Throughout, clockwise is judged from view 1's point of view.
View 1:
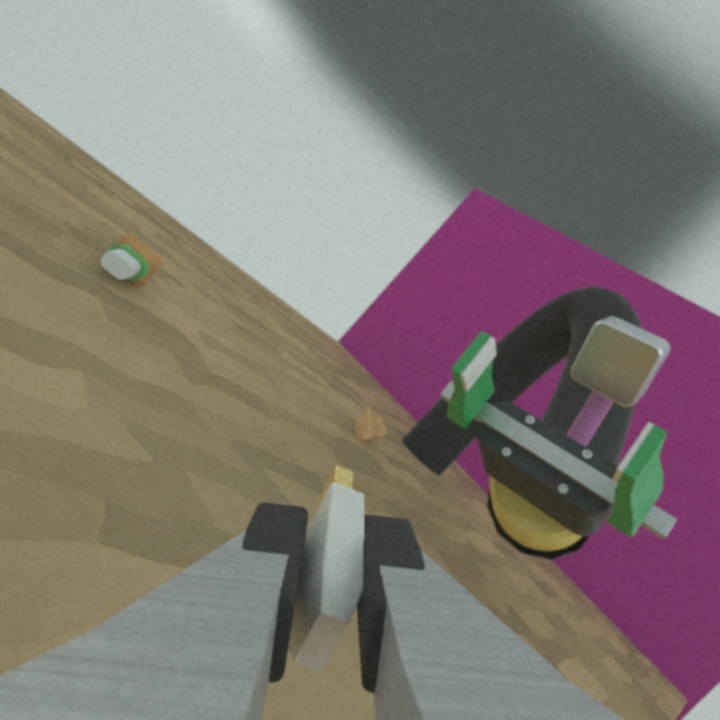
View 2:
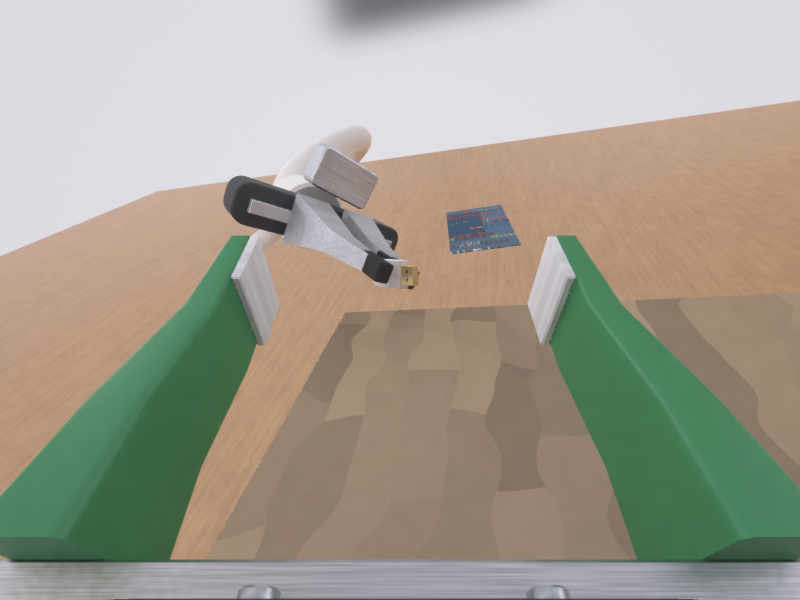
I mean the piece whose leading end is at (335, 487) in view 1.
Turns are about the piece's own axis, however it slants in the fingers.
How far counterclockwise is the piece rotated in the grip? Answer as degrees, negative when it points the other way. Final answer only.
-17

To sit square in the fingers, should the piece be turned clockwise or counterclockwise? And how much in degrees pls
Counterclockwise, 17°
